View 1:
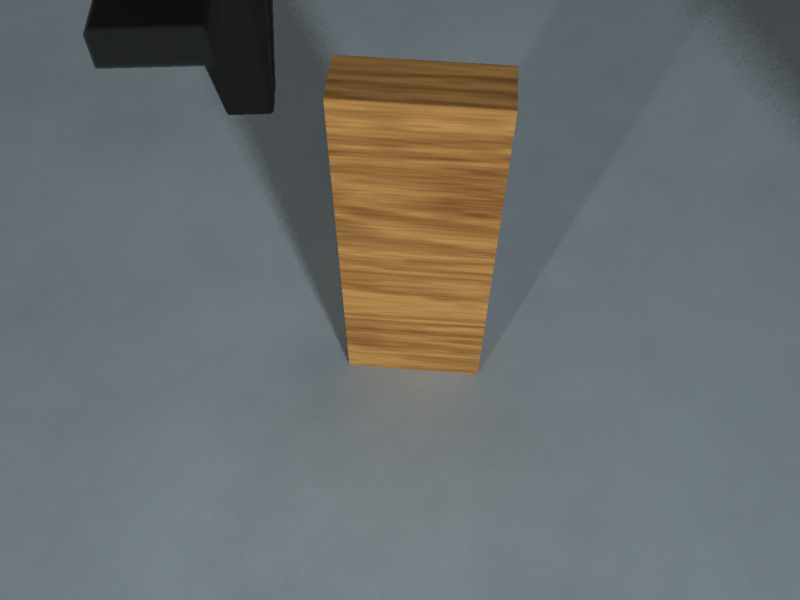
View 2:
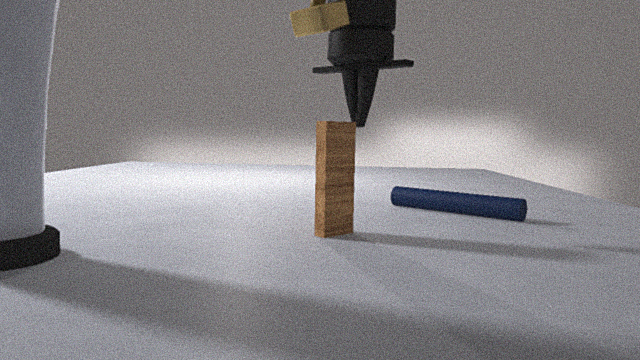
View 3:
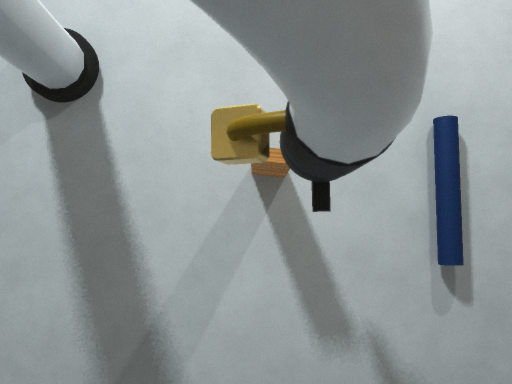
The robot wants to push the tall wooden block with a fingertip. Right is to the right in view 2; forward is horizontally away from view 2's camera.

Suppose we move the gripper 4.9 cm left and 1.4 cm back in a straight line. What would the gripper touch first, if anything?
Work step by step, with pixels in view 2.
Path of the gripper's tip: (358, 127) to (312, 126)
Height above the table: 10.8 cm to 10.8 cm
After 1.3 cm, a finger hits the tall wooden block at (345, 122).
Answer: The tall wooden block
